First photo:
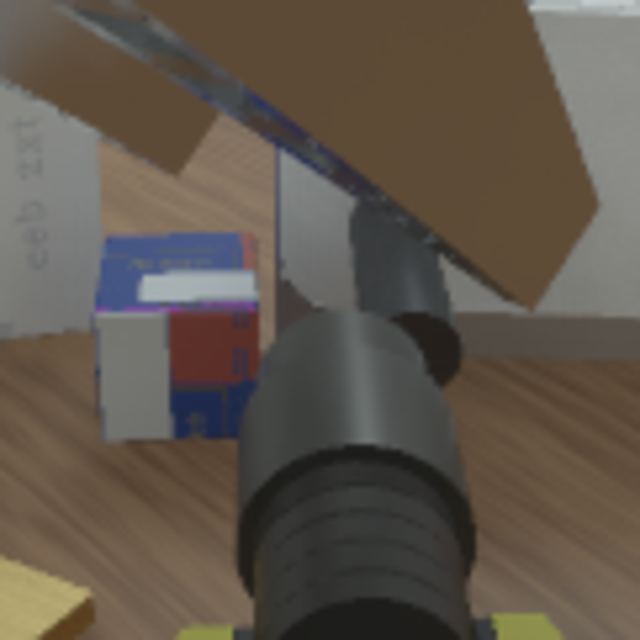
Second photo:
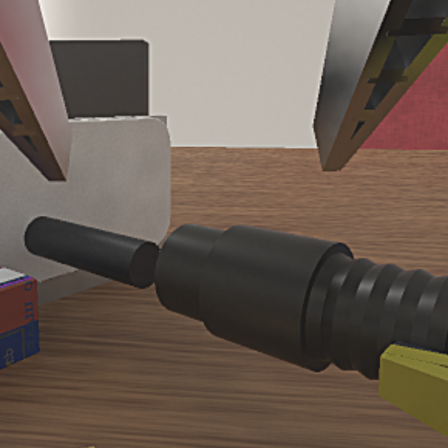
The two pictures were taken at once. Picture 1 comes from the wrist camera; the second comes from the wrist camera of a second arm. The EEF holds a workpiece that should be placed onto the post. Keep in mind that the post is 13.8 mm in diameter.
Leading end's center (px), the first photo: (342, 385)
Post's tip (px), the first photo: (413, 355)
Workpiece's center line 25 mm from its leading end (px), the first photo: (350, 488)
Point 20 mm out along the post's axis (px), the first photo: (426, 423)
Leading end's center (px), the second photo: (183, 267)
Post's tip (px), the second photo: (146, 265)
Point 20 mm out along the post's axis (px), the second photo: (202, 280)
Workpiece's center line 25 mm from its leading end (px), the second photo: (274, 291)
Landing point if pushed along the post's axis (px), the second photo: (117, 249)
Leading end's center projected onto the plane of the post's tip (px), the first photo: (334, 310)
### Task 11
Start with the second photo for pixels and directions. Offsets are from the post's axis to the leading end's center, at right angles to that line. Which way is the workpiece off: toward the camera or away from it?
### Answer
Toward the camera, 13.1 mm.
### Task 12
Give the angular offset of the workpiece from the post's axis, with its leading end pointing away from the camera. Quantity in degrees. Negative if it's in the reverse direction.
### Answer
0
